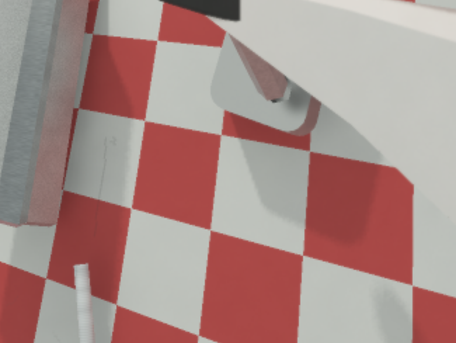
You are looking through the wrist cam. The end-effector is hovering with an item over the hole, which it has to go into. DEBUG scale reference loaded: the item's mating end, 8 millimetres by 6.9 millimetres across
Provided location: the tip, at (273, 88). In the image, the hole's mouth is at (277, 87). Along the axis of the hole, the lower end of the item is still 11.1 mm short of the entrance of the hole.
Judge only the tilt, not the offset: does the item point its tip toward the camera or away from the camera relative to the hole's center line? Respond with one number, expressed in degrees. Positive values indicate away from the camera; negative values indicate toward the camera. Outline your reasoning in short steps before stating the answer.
Tip at (273, 88)
10 mm back along its center line: (261, 65)
If it were straight, that would be at (261, 82)
The difference has a component of 9.2 px away from the camera
At about 4.06 px/mm, that's 9.2 / 4.06 = 2.3 mm
Its tail end leans asin(2.3 / 10) = 13° that way, so its tip points toward the camera
Answer: -13
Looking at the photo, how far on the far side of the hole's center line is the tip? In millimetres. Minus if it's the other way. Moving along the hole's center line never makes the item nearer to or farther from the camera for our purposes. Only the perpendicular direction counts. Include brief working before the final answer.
Tip at (273, 88), hole at (277, 87)
Gap along the axis ≈ 11.1 mm
Pushed straight in, it lands at (284, 95)
Its miss has a component of 10.1 px toward the camera
Scale that way ≈ 3.78 px/mm
Offset = 10.1 / 3.78 = 2.7 mm
Answer: -2.7
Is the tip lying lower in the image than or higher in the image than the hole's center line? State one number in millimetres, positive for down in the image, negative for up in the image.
0.8
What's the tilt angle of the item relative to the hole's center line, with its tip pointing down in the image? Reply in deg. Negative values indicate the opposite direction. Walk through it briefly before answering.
Tip at (273, 88)
10 mm back along its center line: (261, 65)
If it were straight, that would be at (261, 82)
The difference has a component of 15.2 px up in the image
At about 4.06 px/mm, that's 15.2 / 4.06 = 3.7 mm
Its tail end leans asin(3.7 / 10) = 22° that way, so its tip points down in the image
Answer: 22
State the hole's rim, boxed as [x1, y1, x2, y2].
[262, 72, 292, 102]
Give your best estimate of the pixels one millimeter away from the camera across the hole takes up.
3.7
